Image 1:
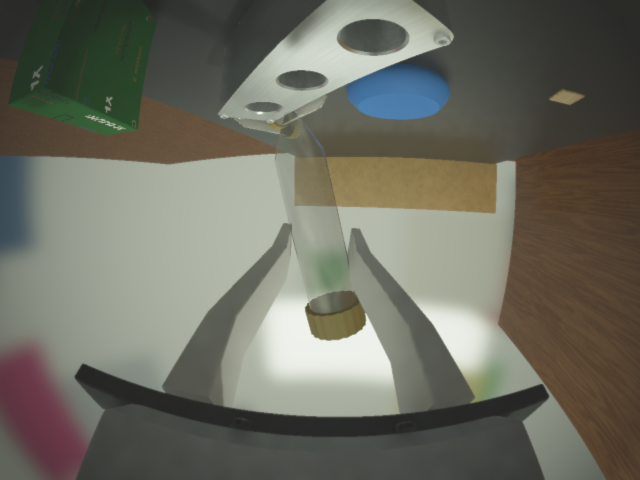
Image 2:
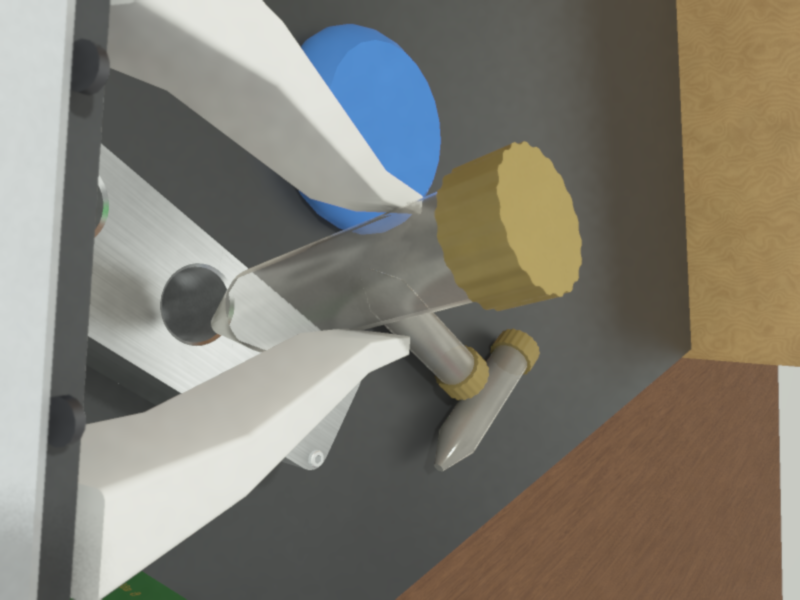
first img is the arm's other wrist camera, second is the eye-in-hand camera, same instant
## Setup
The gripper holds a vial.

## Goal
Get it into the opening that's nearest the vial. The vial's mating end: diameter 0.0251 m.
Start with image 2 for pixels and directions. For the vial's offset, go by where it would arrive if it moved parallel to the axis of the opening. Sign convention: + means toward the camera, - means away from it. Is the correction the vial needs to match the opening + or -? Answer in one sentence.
The correction is -.
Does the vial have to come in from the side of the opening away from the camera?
No
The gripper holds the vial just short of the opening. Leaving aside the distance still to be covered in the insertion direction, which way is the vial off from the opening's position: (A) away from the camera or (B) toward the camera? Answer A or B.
B
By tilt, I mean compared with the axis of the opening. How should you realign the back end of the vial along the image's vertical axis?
Tilt it down
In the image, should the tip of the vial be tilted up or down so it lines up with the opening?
up
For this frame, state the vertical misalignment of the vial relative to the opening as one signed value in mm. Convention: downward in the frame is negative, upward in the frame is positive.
-5.9 mm
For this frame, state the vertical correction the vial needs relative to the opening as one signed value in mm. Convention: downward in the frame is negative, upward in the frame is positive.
+5.9 mm
